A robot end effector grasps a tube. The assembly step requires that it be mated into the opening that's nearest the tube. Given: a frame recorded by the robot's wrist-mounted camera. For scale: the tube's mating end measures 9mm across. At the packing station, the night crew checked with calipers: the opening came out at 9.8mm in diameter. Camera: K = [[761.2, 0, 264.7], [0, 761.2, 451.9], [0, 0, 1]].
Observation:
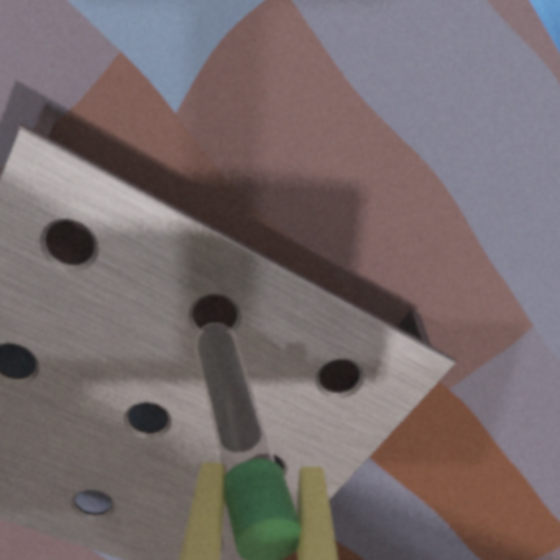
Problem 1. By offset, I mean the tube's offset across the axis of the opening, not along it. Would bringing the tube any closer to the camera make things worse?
Yes
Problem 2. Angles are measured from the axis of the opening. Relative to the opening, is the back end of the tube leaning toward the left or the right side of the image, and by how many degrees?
Toward the right side, 9 degrees
